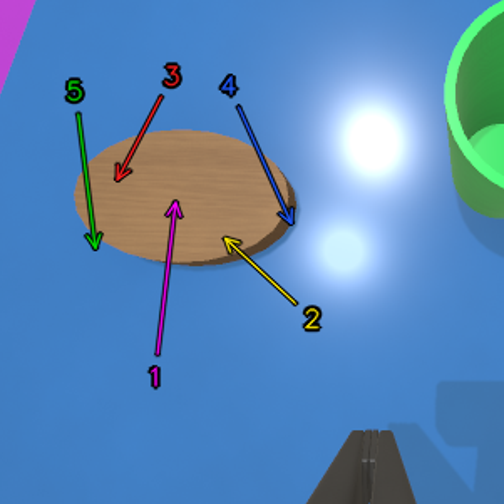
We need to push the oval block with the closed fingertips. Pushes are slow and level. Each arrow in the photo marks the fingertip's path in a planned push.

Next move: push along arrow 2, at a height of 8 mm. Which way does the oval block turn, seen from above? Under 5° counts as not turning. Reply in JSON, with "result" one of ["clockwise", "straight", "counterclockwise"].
{"result": "straight"}
